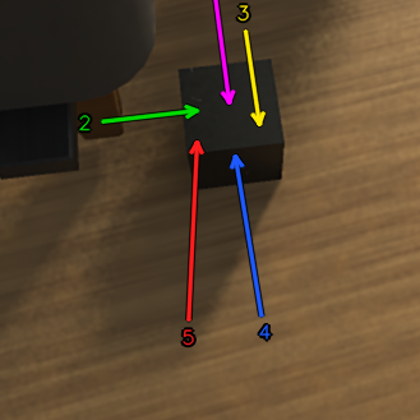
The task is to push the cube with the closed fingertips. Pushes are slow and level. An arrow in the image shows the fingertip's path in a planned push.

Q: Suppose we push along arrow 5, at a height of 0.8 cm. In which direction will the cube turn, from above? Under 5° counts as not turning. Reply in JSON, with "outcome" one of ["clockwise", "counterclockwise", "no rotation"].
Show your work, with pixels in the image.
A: The push goes from (188, 319) to (197, 142).
In the image, it goes mostly up.
The center of mass is at (231, 126). Projected to the push's height, it's at (232, 133).
The push's line passes left of the center of mass.
Pushing up, left of the center of mass, turns it clockwise.
Answer: {"outcome": "clockwise"}
